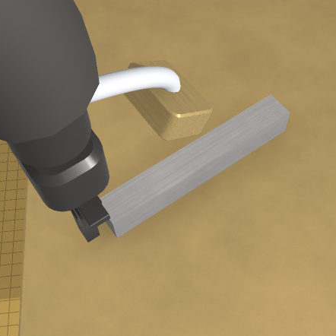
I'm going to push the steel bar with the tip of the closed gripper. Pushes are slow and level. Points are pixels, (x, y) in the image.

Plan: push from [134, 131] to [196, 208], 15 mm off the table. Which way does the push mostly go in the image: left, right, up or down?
down

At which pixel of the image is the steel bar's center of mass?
[197, 163]

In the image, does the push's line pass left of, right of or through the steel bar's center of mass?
Left of it

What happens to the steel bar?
It slides, and turns counterclockwise by about 35° (seen from above).
